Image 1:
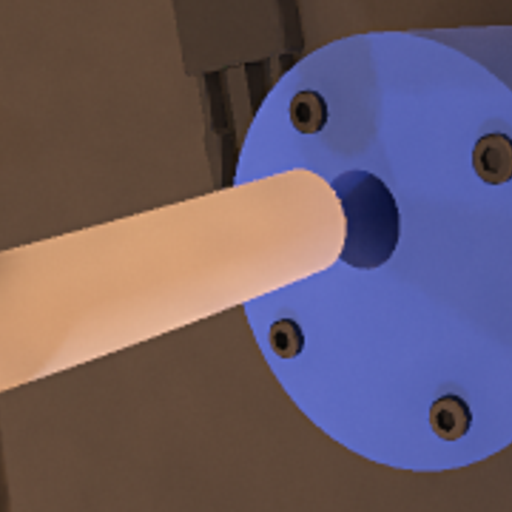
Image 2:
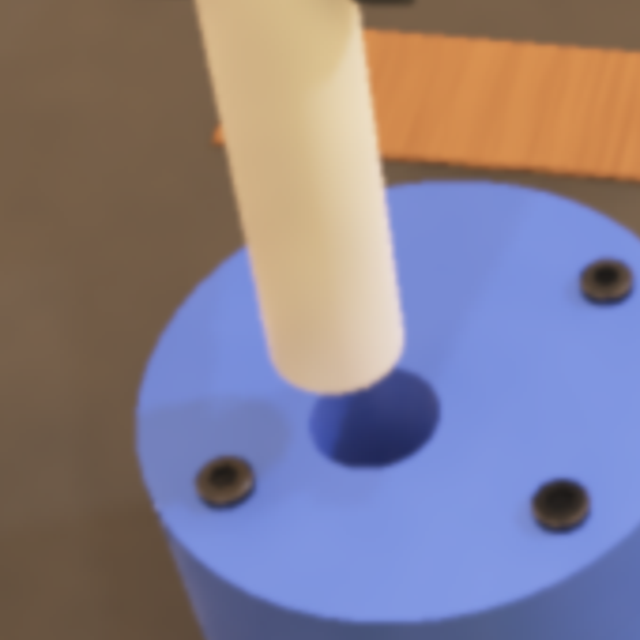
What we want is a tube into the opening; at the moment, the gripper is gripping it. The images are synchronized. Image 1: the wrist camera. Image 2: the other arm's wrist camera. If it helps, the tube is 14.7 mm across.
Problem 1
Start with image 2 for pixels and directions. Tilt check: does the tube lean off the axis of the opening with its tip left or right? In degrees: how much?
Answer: Left, 3 deg
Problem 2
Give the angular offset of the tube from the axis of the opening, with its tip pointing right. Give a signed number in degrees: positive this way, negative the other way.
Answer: -3
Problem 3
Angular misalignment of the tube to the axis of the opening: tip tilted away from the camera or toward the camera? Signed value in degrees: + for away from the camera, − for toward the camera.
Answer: 1
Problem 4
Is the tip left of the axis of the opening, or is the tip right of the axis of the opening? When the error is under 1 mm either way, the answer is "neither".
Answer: Left
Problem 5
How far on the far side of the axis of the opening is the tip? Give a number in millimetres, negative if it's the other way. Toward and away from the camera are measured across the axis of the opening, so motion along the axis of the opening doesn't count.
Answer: 0.9
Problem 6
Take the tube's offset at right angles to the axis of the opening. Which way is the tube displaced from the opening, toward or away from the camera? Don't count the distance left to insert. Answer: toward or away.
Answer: away
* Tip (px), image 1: (309, 219)
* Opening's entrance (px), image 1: (359, 219)
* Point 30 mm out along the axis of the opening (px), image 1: (218, 260)
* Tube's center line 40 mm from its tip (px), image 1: (79, 296)
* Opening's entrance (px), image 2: (374, 417)
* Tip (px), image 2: (337, 348)
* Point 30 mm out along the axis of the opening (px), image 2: (331, 240)
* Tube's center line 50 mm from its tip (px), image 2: (278, 9)
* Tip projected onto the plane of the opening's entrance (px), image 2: (355, 416)
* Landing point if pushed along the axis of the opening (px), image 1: (361, 204)
